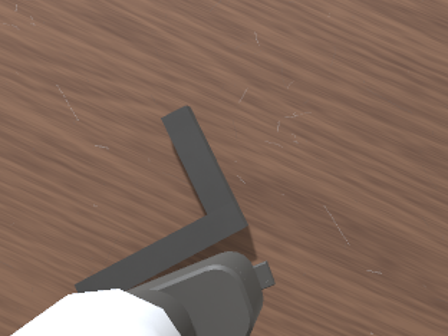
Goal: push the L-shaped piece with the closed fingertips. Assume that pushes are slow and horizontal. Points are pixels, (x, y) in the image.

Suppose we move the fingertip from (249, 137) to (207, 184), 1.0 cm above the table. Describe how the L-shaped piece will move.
It slides along with almost no turn.
